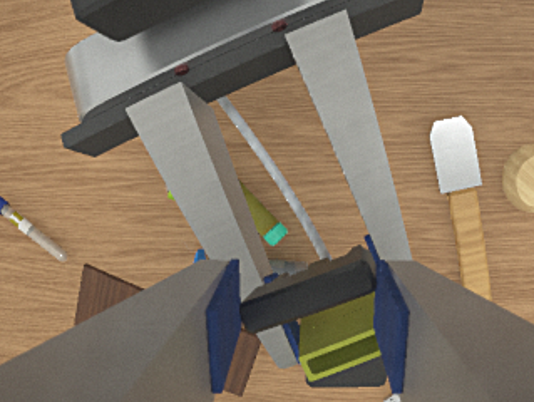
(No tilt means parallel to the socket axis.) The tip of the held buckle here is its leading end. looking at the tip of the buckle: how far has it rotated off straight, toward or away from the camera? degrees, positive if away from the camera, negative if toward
+6°
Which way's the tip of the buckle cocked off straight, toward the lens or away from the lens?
Away
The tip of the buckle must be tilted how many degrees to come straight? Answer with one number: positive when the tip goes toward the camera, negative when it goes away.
+6°
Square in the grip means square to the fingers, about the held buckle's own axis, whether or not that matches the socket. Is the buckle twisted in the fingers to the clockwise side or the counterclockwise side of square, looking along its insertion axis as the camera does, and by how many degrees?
the counterclockwise side, 22 degrees
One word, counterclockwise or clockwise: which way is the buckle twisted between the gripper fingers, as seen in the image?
counterclockwise
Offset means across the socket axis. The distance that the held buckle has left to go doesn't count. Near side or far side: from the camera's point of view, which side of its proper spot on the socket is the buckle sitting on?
Near side
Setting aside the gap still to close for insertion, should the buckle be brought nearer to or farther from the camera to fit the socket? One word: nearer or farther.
farther
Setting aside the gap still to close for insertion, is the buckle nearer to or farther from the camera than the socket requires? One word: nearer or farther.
nearer
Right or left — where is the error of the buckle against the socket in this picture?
Left
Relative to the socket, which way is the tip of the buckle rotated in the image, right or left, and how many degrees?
Right, 7 degrees
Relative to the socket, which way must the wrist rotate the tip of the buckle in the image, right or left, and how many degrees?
Left, 7 degrees
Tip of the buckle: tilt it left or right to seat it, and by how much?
Left by 7°
